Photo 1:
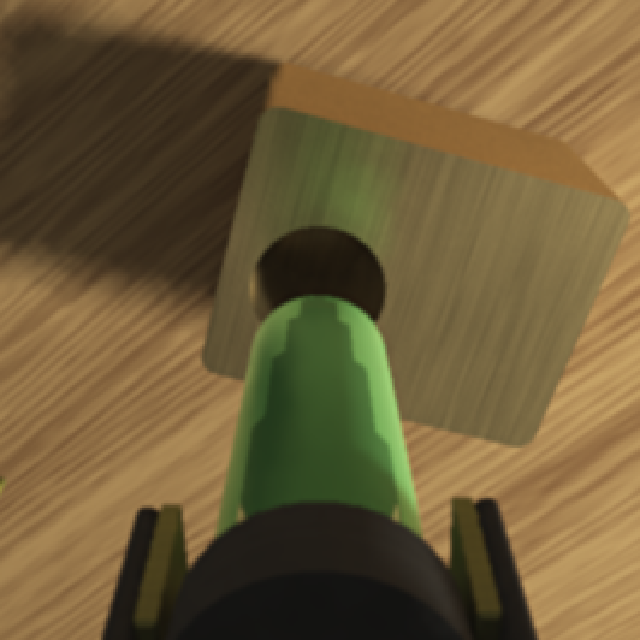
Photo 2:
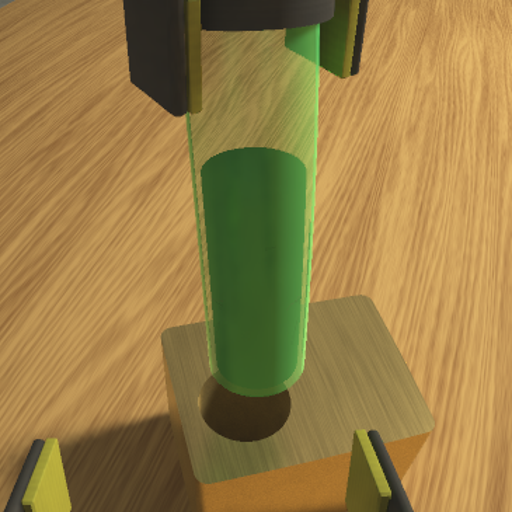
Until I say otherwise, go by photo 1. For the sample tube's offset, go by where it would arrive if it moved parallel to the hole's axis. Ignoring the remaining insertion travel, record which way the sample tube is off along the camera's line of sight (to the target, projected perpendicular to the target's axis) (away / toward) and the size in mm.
Away, 4.4 mm
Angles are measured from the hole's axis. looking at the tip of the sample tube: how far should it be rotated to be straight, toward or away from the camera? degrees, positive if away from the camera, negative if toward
-7°
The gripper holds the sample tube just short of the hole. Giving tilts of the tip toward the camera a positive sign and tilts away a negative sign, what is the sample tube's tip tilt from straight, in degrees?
-7°
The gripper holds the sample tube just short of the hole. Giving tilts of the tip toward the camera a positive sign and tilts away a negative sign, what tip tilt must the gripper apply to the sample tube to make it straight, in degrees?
+7°
